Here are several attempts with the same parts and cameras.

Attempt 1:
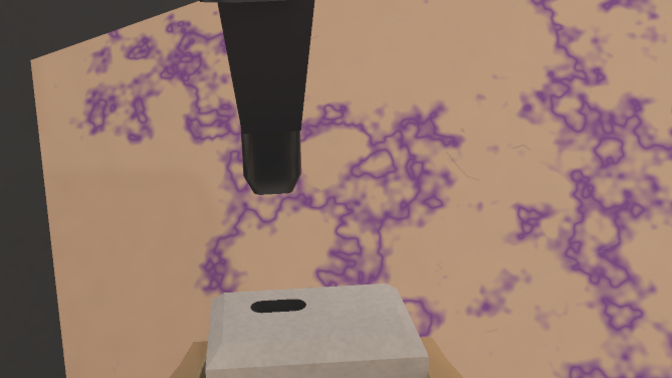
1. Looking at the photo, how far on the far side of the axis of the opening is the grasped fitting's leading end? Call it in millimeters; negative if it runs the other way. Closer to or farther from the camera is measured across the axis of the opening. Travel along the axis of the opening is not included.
0.0
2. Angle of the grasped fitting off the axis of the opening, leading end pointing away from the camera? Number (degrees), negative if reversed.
0
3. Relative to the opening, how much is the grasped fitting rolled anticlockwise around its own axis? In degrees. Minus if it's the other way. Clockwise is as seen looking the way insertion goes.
0
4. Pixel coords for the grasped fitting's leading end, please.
(273, 191)
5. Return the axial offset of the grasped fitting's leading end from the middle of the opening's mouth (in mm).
17.3 mm

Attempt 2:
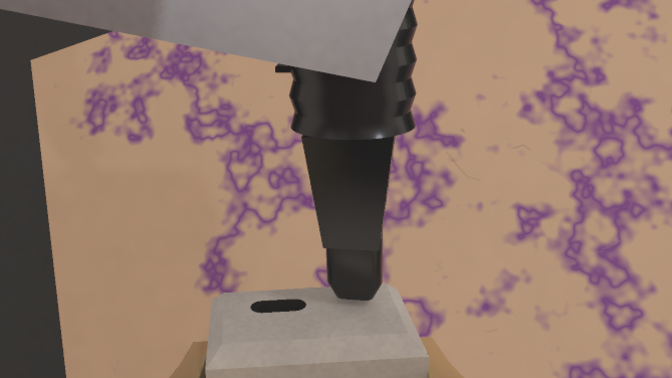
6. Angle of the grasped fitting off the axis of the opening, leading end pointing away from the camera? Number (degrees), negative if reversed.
2
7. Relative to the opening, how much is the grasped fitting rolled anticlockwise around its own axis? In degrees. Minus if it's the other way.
-16
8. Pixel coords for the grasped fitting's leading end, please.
(354, 295)
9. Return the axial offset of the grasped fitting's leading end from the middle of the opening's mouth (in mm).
1.1 mm

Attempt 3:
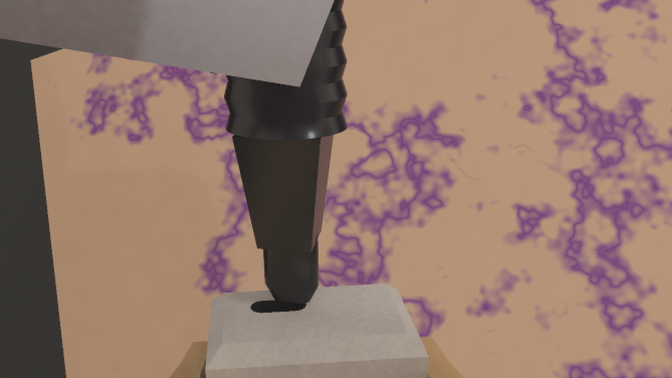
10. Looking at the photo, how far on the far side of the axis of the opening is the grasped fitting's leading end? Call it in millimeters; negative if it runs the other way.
0.0
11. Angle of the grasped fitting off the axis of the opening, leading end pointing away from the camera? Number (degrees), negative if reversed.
0
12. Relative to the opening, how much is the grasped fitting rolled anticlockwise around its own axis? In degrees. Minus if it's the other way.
-17
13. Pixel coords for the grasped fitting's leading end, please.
(292, 298)
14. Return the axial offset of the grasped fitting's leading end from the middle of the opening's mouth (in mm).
1.1 mm
